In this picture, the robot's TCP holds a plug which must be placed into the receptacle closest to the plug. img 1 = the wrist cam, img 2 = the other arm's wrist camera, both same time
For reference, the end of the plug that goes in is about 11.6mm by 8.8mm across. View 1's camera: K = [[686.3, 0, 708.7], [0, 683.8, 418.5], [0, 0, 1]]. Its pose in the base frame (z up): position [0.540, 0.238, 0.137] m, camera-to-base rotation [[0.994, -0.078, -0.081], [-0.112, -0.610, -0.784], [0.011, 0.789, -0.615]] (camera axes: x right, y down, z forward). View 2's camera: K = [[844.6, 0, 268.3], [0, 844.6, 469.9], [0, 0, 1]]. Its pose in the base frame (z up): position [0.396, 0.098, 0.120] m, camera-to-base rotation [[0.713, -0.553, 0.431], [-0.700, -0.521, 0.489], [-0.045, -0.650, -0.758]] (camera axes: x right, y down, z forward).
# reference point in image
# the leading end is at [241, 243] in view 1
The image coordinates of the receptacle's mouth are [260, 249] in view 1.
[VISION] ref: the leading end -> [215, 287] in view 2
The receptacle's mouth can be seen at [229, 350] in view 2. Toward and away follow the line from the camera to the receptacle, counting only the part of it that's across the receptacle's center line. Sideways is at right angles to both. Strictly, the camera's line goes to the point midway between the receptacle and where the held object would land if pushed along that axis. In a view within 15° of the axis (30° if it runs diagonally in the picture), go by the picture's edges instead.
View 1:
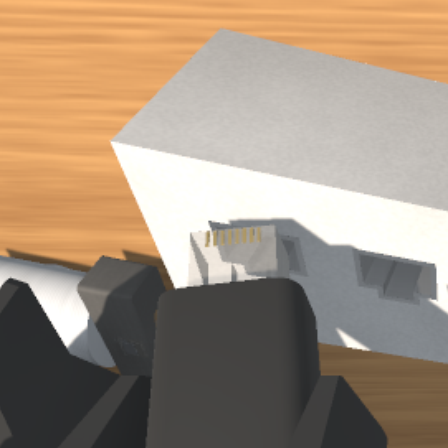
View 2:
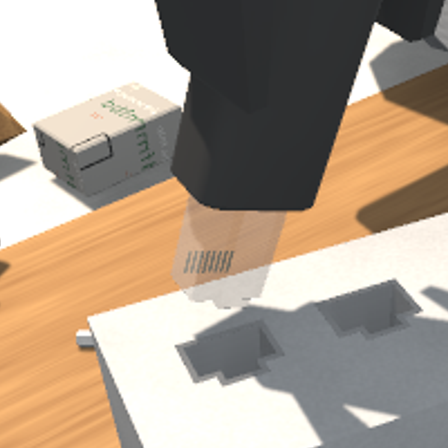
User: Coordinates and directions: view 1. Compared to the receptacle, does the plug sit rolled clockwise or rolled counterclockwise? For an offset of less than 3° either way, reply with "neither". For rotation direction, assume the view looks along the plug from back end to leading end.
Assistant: counterclockwise

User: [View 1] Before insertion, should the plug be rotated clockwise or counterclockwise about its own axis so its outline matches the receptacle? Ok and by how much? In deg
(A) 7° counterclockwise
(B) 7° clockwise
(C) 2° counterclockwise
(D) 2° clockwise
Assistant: B

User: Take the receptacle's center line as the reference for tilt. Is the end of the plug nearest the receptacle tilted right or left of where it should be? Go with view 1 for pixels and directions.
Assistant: left

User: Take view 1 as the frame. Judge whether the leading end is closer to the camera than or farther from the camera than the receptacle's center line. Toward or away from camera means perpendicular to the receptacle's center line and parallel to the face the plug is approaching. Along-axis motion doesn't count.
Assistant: closer

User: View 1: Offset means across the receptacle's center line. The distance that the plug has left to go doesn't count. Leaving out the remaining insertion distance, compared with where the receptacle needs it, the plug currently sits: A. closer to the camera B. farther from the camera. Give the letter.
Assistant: A

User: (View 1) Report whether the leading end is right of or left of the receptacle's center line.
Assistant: left

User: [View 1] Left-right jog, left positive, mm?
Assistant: -3 mm
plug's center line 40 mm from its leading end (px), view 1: [242, 442]
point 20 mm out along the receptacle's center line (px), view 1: [210, 330]
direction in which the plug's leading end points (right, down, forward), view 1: [-0.35, -0.79, 0.51]
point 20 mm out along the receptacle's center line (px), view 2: [216, 230]
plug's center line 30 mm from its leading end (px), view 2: [273, 75]
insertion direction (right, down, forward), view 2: [0.05, 0.65, 0.76]
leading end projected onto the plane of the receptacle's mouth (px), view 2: [219, 322]
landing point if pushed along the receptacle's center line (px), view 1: [256, 220]

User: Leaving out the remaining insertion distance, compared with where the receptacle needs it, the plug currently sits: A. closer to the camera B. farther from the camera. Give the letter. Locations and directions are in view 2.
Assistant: B
